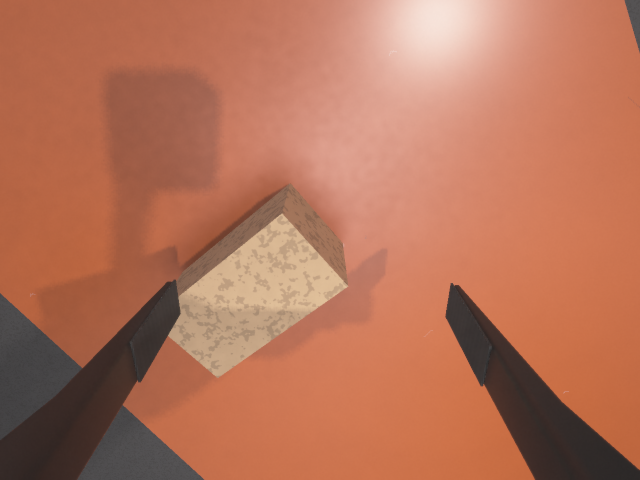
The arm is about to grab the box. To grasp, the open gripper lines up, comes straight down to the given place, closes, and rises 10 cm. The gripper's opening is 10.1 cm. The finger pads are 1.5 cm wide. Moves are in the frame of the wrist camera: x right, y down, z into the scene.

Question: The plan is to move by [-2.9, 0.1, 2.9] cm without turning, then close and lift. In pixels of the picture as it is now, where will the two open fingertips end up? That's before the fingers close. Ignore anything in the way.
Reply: [137, 289] and [363, 292]

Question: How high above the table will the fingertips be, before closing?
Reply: 3.2 cm

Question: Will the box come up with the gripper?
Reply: Yes.

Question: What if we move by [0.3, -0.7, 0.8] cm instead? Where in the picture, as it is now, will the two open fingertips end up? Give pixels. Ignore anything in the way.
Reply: [192, 276] and [448, 280]

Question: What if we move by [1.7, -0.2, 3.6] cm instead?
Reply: [242, 281] and [459, 284]

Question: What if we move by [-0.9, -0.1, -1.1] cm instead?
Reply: [140, 299] and [430, 303]

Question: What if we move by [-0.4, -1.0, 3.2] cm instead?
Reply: [194, 265] and [415, 268]

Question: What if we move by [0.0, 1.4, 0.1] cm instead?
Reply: [179, 332] and [446, 335]
